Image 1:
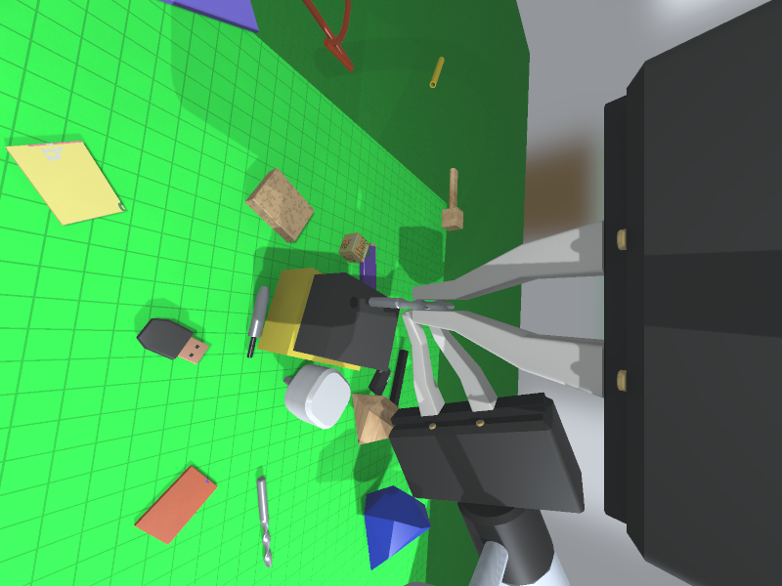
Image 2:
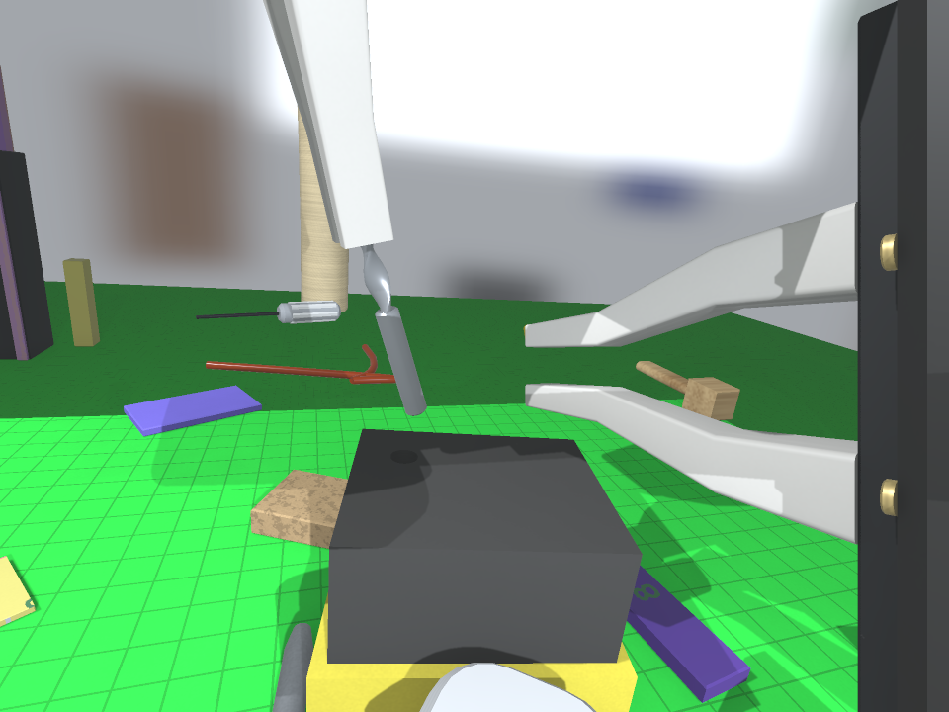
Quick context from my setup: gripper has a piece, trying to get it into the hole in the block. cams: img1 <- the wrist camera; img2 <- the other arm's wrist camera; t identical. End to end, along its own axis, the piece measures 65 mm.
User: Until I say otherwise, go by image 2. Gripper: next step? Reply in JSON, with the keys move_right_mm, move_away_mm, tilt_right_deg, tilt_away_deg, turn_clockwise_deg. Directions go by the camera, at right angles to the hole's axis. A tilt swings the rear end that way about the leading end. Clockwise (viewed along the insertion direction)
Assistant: {"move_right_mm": -2.5, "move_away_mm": -1.5, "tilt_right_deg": 18, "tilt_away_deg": 7, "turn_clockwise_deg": 0}
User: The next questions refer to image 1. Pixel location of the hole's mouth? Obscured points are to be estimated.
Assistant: (353, 302)
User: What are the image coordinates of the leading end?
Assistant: (372, 301)
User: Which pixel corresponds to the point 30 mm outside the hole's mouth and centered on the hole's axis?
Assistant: (392, 303)
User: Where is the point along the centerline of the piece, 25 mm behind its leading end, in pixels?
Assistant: (395, 302)
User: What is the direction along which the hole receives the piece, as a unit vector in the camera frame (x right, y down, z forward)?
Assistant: [-0.80, -0.01, 0.61]
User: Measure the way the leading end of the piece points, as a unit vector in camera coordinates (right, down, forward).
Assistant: [-0.55, -0.02, 0.84]
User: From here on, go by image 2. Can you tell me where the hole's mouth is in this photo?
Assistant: (404, 456)
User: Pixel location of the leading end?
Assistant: (416, 411)
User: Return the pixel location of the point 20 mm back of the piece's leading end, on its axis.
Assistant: (396, 343)
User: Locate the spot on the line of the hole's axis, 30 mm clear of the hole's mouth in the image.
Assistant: (411, 350)
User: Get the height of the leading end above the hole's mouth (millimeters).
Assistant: 12.8 mm
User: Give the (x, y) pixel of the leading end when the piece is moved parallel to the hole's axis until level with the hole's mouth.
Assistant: (413, 454)
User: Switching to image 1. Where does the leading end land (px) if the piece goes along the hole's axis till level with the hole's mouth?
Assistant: (356, 301)
